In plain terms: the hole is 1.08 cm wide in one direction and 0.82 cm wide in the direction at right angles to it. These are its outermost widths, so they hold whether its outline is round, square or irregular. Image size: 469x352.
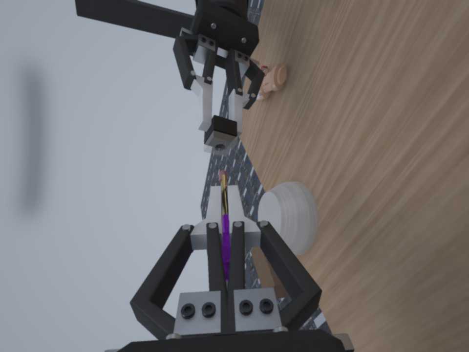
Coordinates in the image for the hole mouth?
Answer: (220, 147)

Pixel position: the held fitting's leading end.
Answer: (222, 172)

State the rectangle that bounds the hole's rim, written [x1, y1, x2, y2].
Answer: [214, 144, 225, 150]

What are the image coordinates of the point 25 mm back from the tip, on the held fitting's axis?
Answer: (224, 201)

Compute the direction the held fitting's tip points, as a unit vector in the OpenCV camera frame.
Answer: [-0.09, -0.88, 0.47]

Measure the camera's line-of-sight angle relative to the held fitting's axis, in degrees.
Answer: 61

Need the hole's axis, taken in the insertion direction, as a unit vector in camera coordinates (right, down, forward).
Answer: [-0.01, -0.90, 0.44]

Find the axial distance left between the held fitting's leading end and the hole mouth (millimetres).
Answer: 23.0

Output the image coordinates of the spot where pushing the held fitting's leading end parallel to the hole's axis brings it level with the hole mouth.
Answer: (223, 148)

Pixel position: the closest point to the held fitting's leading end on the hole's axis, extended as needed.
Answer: (219, 171)

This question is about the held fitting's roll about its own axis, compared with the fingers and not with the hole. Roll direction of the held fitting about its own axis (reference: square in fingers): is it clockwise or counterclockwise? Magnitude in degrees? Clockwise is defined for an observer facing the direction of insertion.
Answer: Unclear from this view: somewhere between 20° clockwise and 19° counterclockwise. I'd look again from closer, or from another side.

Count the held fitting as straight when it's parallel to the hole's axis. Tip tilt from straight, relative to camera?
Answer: 3° away from the camera.

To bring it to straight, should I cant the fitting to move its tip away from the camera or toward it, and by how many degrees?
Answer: Tip toward the camera, 3°

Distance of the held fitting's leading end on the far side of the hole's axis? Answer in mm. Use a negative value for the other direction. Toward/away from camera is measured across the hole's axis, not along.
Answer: 1.3

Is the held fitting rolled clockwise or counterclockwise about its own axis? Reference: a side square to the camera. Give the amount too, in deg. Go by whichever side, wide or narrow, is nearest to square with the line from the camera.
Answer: Hard to tell from this view: probably between 38° clockwise and 1° counterclockwise. I'd look again from closer, or from another side.

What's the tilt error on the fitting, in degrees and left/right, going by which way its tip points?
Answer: 4° left

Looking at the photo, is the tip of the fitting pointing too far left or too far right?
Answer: It's pointing too far left.

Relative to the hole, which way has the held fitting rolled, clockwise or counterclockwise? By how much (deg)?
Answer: Can't tell exactly from this view: probably between 8° clockwise and 31° counterclockwise. A closer look or another angle would help.

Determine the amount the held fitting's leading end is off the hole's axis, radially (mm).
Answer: 3.0
